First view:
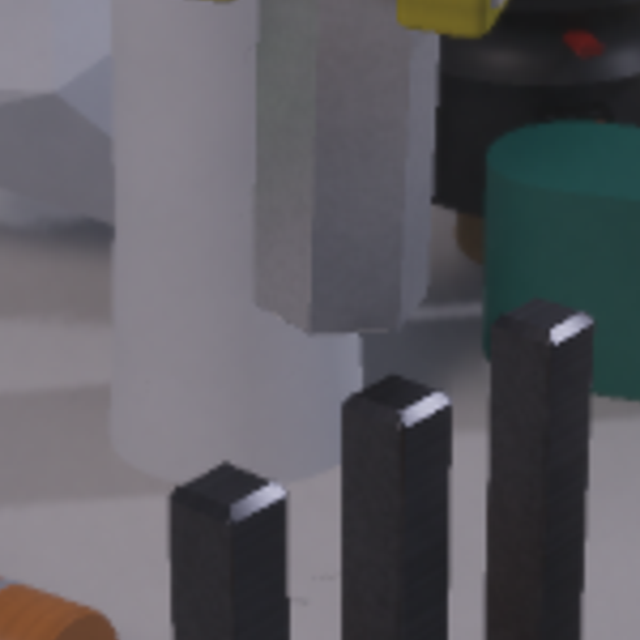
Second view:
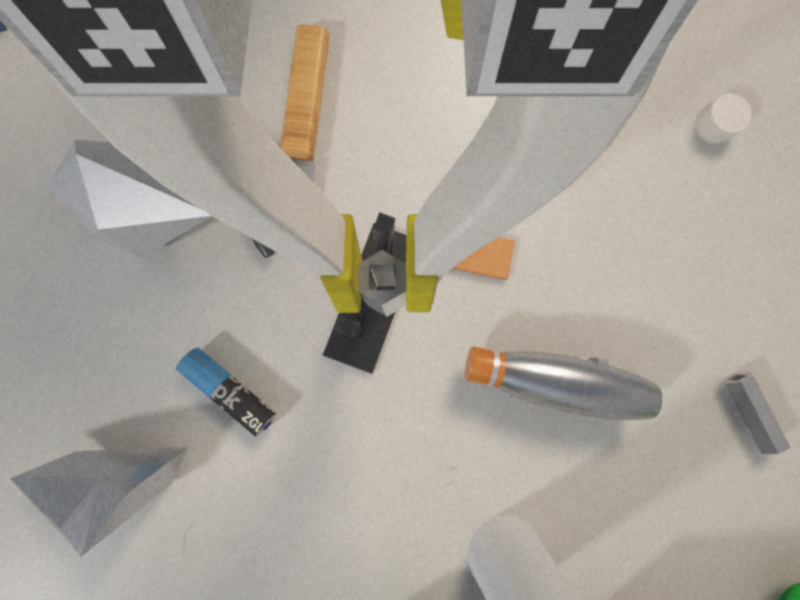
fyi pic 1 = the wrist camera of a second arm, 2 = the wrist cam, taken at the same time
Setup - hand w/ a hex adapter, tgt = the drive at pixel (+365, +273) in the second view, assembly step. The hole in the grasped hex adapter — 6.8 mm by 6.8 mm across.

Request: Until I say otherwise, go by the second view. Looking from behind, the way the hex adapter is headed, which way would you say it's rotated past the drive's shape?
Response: Counterclockwise.

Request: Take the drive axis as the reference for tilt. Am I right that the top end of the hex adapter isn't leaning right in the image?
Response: Yes

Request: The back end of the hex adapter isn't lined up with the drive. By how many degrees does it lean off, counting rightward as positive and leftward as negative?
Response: -2.2°

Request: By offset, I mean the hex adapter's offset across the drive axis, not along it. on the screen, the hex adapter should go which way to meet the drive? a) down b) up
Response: b

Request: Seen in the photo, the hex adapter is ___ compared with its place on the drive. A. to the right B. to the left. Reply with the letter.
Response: A

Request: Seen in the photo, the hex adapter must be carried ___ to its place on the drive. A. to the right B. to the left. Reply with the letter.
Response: B
